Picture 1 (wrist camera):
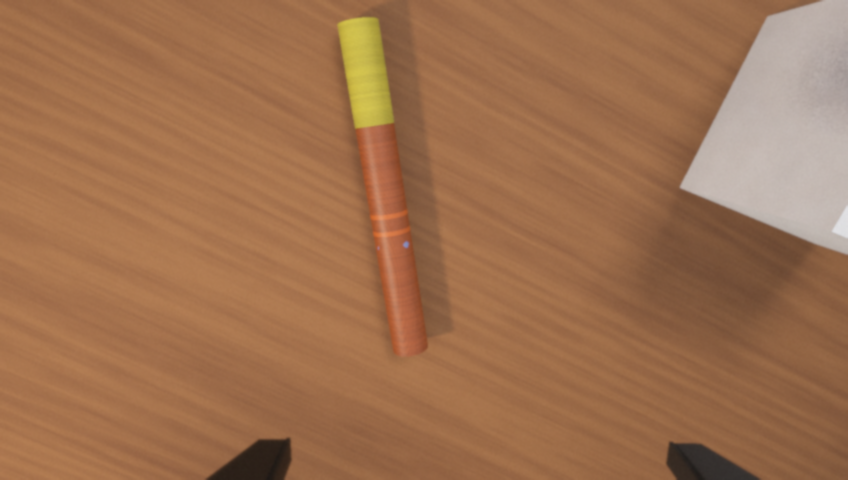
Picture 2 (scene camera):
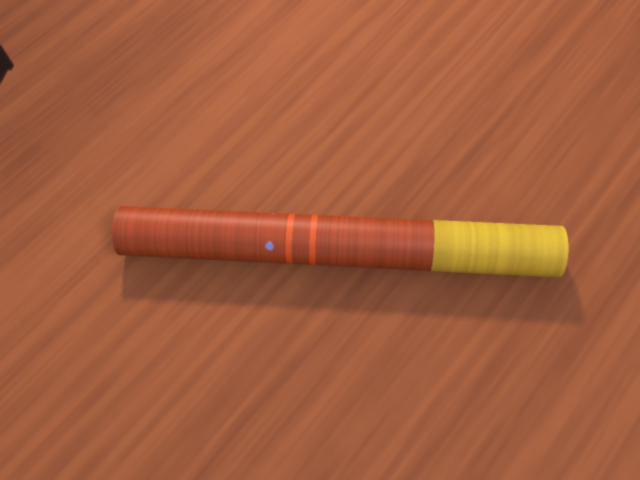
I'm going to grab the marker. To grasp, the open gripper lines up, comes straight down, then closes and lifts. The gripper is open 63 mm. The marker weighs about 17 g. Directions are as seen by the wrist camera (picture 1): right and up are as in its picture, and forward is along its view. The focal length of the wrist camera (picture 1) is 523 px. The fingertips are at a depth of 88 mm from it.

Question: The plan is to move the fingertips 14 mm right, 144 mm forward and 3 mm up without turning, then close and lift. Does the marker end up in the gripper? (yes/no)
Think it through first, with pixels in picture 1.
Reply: Open fingertips: (404, 311) and (546, 313)
Their height above the table: 10 mm
Way in: a finger hits the marker at (403, 312).
Answer: no
